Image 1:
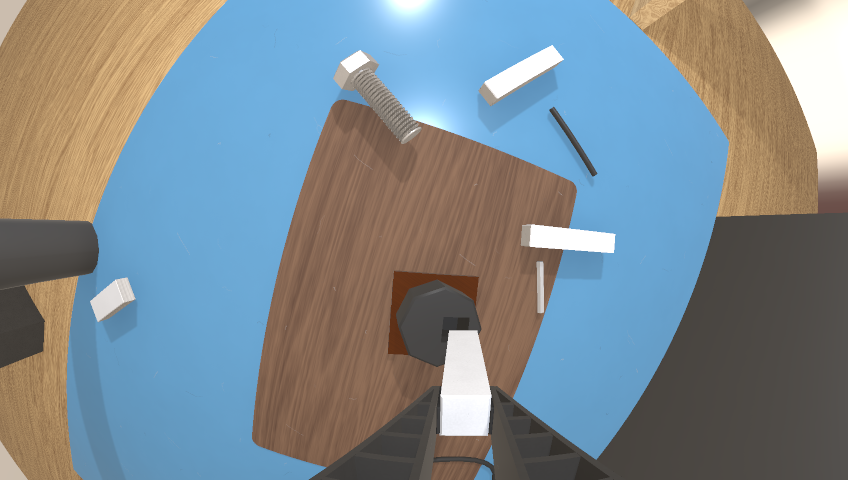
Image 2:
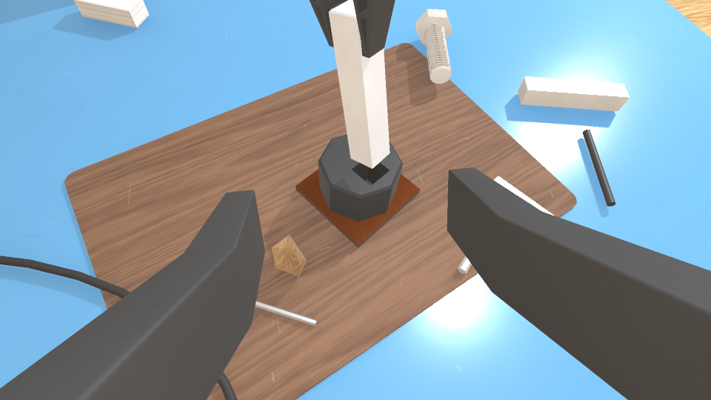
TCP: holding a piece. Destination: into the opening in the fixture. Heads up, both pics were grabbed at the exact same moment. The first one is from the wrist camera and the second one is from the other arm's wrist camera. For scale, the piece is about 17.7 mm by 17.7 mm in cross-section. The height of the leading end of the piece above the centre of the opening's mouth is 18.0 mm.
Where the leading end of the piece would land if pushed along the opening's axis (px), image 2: x=368, y=173
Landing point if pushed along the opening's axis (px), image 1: x=456, y=334
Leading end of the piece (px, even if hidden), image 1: x=462, y=343

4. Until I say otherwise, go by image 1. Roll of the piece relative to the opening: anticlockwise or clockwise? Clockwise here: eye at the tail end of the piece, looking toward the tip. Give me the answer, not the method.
Anticlockwise
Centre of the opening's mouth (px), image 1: x=455, y=330

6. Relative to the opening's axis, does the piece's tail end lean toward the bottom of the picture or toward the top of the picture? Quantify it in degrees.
Up, 3°

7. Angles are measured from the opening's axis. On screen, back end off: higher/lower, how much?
Higher, 3°

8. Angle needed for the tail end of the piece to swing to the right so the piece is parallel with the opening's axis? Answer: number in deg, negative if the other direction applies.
14
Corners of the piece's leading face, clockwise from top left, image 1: x=450, y=331, x=475, y=331, x=475, y=355, x=449, y=355
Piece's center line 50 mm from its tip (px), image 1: x=463, y=373
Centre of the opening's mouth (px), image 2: x=370, y=169
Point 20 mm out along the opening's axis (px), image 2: x=373, y=151
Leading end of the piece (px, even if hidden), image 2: x=370, y=156
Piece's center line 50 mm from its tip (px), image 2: x=363, y=86

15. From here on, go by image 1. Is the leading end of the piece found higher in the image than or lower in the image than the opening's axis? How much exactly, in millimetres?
Lower, 3.2 mm
